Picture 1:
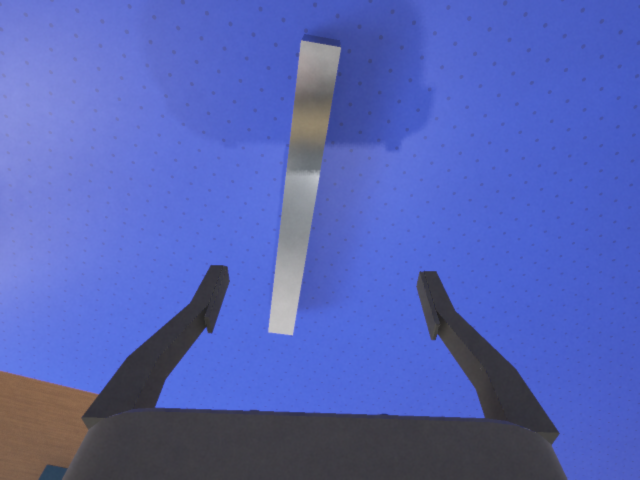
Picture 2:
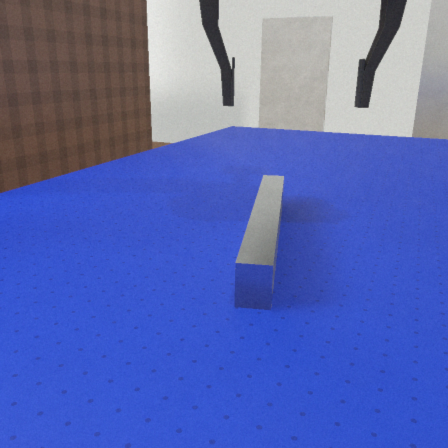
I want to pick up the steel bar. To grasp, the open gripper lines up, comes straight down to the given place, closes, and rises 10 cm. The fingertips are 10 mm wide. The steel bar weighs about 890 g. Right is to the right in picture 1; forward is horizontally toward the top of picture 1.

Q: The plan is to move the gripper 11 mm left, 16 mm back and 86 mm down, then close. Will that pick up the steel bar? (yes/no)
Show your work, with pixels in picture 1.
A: Open fingertips: (244, 210) and (374, 214)
Their height above the table: 12 mm
Way in: clear.
The fingers overlap it by 14 mm from their tips.
Width at the pads: 21 mm
Once gripped, the pads press on it about 5° from head-on.
Weight: about 890 g
Center of mass: (297, 213), 1 mm horizontally from the middle of where it's gripped
The pads can hold that.
Answer: yes

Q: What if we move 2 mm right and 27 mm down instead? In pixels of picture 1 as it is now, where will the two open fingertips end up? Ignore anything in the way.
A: (244, 240) and (412, 245)

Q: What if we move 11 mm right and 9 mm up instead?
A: (247, 286) and (444, 291)
